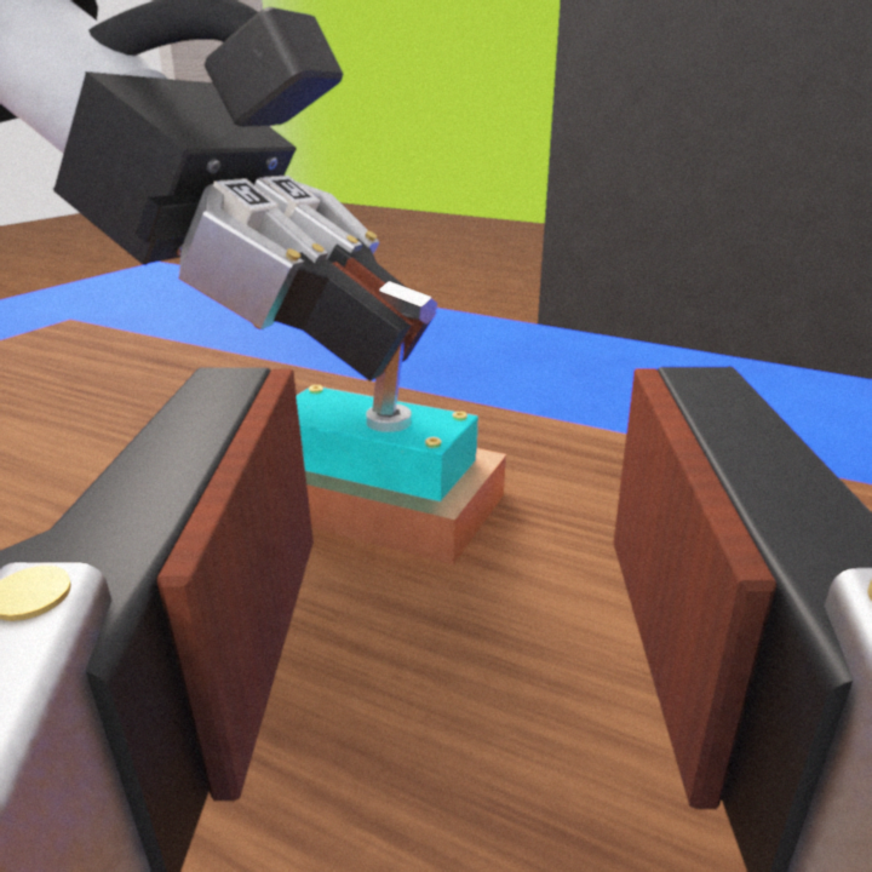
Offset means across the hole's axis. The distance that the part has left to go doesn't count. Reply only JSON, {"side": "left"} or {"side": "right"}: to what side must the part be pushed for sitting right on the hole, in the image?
{"side": "right"}
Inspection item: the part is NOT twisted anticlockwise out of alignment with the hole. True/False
True
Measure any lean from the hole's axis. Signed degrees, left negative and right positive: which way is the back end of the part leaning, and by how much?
+7°
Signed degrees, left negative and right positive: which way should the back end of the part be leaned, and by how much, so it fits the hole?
-7°
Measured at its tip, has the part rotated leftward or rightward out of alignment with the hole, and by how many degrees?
Leftward, 7°
